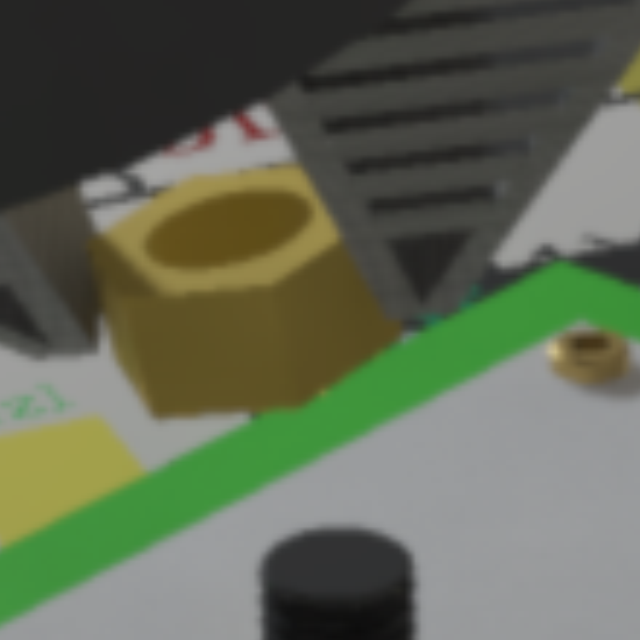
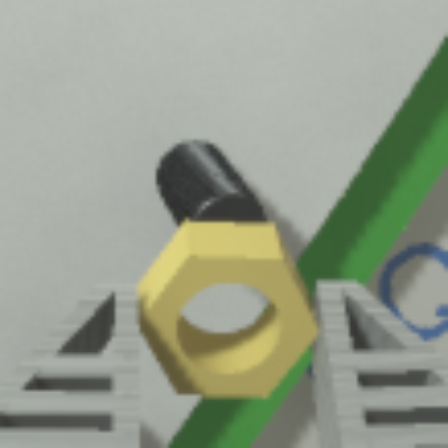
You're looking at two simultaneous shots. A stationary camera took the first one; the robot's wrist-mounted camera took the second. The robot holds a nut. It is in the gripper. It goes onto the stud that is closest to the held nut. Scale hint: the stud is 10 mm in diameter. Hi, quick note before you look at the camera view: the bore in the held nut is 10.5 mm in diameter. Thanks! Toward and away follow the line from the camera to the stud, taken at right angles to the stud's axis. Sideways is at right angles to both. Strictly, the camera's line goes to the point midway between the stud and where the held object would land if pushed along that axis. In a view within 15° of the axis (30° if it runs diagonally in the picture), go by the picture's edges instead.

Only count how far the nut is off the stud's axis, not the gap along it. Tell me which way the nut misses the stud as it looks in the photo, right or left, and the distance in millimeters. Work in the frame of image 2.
Left, 3.9 millimeters
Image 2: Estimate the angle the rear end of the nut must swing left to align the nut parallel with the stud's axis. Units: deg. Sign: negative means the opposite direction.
-10
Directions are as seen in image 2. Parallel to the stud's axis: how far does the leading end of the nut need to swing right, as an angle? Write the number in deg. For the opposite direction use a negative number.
-10
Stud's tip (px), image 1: x=336, y=561
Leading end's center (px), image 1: x=258, y=352
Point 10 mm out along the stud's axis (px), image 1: x=332, y=417
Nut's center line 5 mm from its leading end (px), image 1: x=240, y=280
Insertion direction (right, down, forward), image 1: [0.06, 0.89, 0.45]
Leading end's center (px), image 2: x=223, y=290
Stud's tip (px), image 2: x=229, y=232
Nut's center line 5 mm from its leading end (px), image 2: x=226, y=312
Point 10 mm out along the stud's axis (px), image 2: x=252, y=267
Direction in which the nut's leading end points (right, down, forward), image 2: [0.00, -0.28, 0.96]
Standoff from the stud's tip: 14.3 mm
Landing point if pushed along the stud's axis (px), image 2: x=193, y=237
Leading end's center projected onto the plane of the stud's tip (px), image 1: x=266, y=559
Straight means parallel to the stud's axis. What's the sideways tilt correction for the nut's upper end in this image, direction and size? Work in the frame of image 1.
Right, 11°
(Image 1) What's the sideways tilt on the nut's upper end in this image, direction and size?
Left, 11°
